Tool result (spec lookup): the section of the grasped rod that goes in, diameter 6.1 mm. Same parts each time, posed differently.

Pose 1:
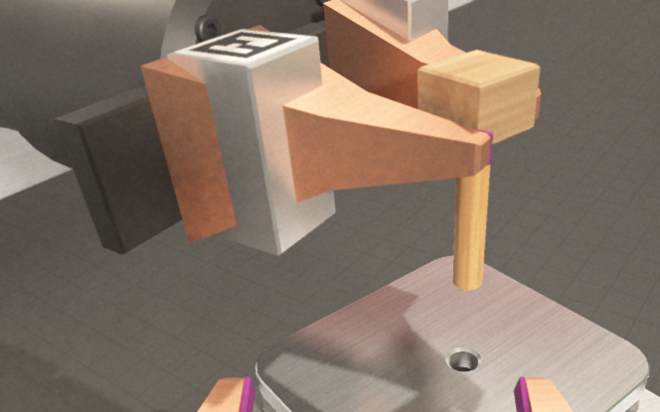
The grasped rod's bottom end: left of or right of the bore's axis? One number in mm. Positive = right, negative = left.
0.0
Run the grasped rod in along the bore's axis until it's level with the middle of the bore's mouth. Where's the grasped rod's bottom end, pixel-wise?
(463, 359)

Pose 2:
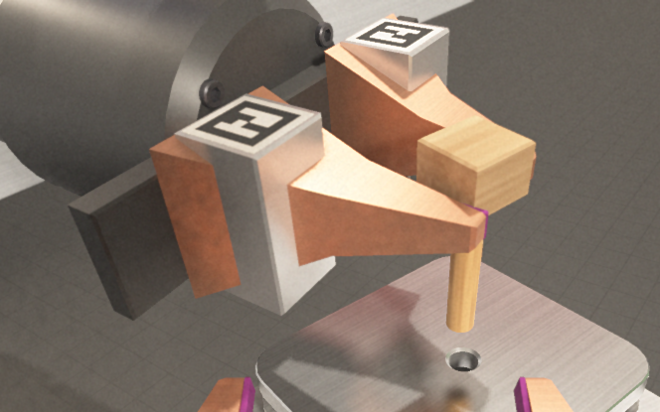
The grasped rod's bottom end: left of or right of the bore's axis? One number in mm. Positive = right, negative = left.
-1.2
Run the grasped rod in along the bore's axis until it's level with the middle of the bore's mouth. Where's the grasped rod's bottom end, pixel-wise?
(458, 360)

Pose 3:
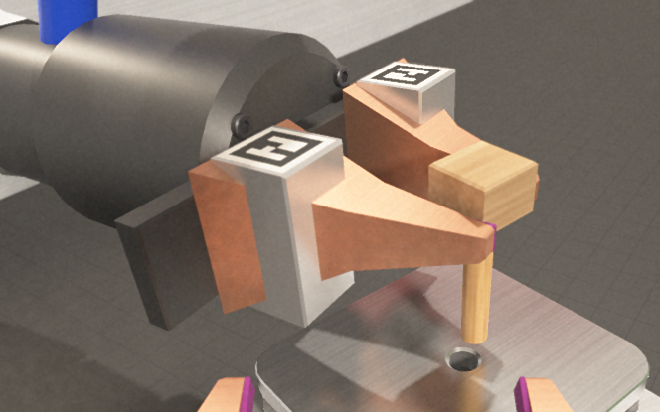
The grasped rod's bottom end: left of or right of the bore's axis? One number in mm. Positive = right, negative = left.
2.1
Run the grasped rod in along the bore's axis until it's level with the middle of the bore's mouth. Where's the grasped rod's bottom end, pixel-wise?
(473, 347)

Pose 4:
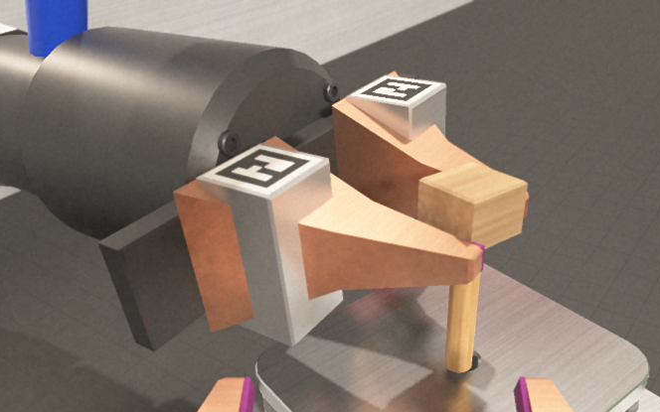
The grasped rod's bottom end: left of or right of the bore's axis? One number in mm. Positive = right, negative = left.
-1.2
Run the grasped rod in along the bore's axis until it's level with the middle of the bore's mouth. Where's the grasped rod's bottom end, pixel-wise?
(457, 368)
